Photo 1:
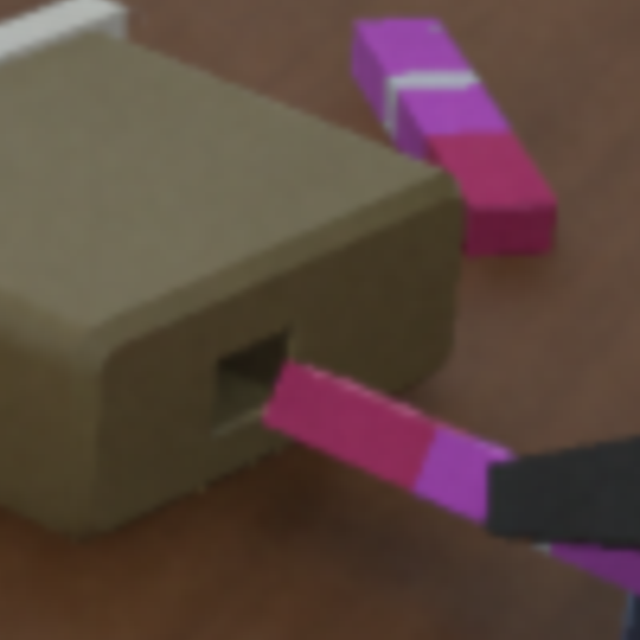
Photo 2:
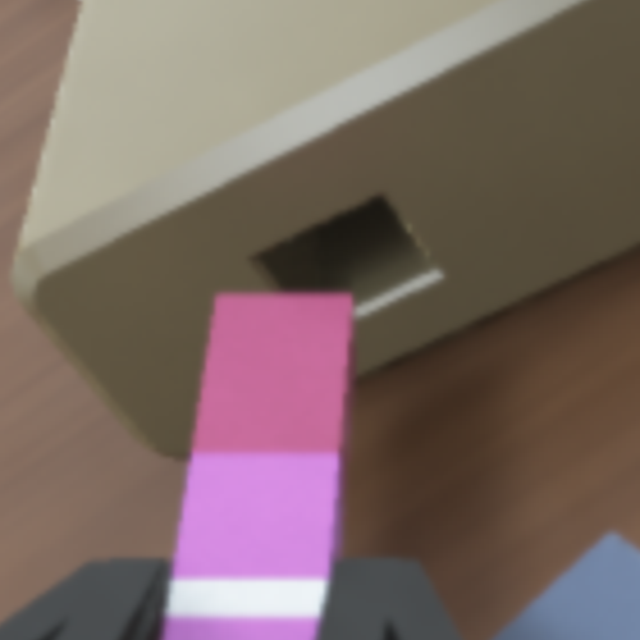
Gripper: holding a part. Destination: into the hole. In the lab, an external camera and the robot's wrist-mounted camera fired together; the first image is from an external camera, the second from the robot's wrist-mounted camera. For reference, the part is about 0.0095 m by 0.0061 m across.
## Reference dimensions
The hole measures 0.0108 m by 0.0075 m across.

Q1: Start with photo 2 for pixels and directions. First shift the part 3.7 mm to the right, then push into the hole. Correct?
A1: No. Twist the part 30° anticlockwise, as seen from its back end. Then make that move, and guide it straight in.

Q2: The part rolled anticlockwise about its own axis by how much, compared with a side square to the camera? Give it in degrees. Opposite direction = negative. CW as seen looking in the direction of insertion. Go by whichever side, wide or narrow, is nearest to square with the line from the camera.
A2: +9
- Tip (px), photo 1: (298, 398)
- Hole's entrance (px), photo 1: (254, 380)
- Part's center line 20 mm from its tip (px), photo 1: (464, 473)
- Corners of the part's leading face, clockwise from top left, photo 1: (284, 365), (332, 381), (312, 430), (263, 415)
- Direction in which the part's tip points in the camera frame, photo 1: [-0.76, -0.31, 0.57]
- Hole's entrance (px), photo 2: (346, 267)
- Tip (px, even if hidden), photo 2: (288, 325)
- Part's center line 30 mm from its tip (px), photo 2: (254, 606)
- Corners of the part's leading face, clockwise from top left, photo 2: (226, 296), (345, 296), (348, 354), (231, 354)
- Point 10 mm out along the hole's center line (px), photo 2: (338, 347)
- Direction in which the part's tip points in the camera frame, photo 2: [0.00, -0.68, 0.74]
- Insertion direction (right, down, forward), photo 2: [0.00, -0.68, 0.74]
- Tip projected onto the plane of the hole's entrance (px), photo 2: (295, 262)
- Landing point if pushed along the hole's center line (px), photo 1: (234, 369)

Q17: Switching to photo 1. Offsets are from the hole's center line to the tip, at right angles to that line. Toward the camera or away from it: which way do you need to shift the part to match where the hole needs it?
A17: Away
